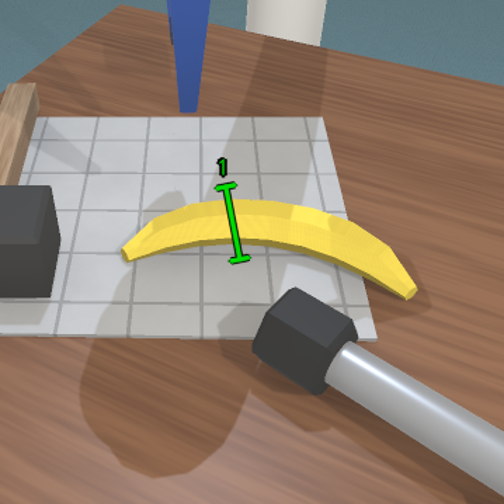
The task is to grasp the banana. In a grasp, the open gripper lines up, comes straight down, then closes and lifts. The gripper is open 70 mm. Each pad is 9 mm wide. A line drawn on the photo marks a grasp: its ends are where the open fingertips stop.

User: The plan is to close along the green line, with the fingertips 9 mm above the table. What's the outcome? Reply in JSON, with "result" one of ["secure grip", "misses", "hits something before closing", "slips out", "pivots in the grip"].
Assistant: {"result": "secure grip"}
